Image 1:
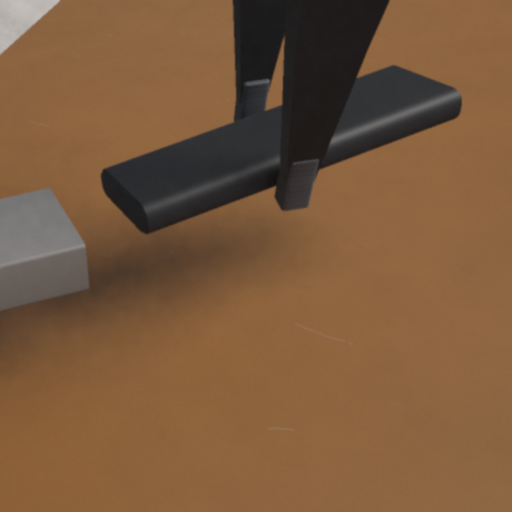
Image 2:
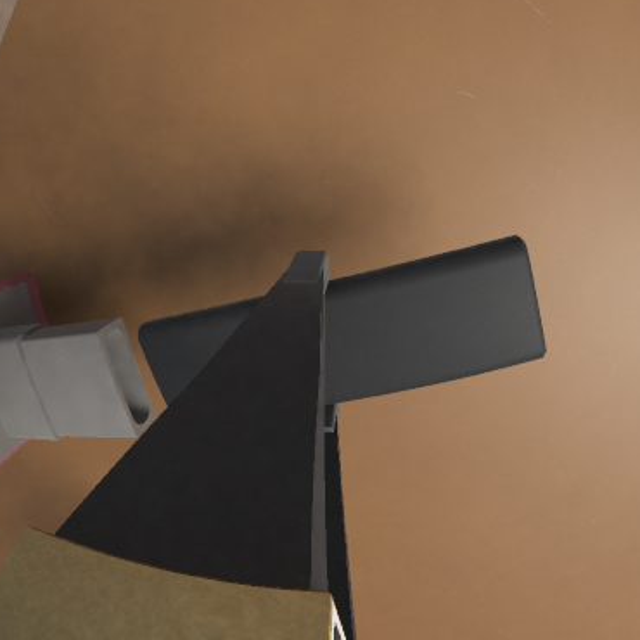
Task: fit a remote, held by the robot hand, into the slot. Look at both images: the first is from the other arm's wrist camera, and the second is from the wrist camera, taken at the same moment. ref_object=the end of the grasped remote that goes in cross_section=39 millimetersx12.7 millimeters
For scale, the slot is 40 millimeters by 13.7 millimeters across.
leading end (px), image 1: [121, 201]
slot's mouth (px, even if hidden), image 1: [68, 236]
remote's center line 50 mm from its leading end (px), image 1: [242, 157]
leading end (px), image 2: [161, 373]
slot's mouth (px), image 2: [127, 377]
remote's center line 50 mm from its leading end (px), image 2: [281, 353]
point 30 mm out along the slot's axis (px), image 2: [190, 372]
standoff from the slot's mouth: 22.0 mm
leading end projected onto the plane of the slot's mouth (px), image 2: [116, 376]
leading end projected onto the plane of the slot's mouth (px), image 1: [63, 215]
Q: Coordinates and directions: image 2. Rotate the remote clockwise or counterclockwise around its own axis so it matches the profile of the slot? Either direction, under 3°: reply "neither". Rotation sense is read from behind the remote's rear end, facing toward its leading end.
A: neither
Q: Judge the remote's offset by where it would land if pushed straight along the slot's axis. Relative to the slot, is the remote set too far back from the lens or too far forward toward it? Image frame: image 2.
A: Too far forward toward the lens, 7.9 mm.
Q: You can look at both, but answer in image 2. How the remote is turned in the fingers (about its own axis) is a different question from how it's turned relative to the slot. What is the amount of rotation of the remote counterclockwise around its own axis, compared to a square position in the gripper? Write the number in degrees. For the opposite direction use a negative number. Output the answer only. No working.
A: -10
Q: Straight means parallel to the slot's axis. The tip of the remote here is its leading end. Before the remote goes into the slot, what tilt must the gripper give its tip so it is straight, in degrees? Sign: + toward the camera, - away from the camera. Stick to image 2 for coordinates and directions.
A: +6°
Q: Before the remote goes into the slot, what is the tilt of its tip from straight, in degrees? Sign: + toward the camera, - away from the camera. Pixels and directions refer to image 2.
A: -6°
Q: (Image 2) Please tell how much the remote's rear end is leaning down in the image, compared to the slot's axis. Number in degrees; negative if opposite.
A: -2
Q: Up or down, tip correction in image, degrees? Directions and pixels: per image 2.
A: Up 2°
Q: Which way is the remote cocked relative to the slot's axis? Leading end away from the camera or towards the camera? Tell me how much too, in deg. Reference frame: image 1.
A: towards, 1°
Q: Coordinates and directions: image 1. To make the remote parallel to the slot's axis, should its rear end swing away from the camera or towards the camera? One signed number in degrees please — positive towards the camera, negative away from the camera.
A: 1
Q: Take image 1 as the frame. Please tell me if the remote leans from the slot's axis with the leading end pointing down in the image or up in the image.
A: down
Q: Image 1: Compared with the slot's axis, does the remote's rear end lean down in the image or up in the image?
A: up
